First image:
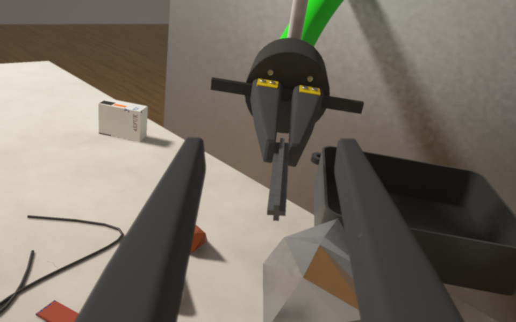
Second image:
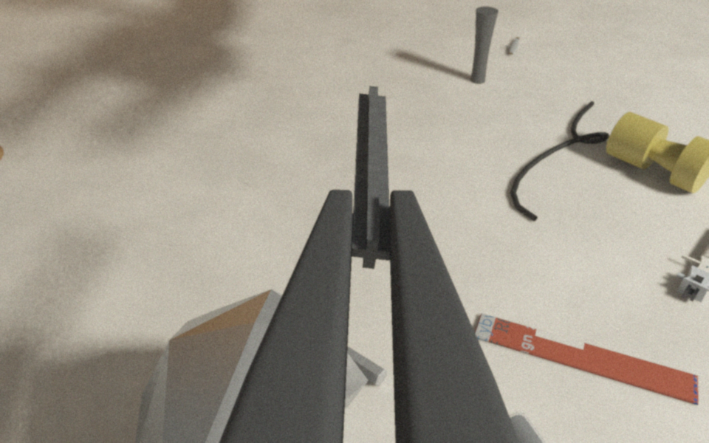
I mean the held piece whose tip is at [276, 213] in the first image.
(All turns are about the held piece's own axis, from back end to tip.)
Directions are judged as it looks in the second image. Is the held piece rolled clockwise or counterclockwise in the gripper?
Clockwise
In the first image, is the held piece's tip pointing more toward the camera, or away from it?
Toward
